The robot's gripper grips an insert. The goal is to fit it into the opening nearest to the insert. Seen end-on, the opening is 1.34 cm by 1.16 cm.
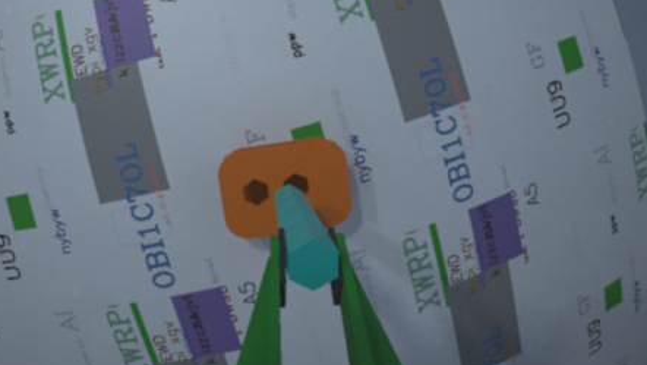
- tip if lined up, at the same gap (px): (300, 198)
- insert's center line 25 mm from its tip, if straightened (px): (292, 211)
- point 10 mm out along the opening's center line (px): (297, 190)

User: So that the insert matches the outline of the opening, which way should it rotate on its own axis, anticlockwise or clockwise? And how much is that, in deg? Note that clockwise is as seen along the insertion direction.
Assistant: 8° anticlockwise

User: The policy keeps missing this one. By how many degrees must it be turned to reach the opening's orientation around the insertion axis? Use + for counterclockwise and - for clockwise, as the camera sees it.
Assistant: 8°
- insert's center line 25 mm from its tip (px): (293, 211)
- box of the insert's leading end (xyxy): [275, 184, 302, 213]
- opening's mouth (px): (296, 186)

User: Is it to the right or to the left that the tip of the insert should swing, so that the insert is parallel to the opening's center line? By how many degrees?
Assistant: 1° right

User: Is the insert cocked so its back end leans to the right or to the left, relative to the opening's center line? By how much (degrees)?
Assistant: 1° right
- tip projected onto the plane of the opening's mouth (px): (285, 187)
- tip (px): (288, 199)
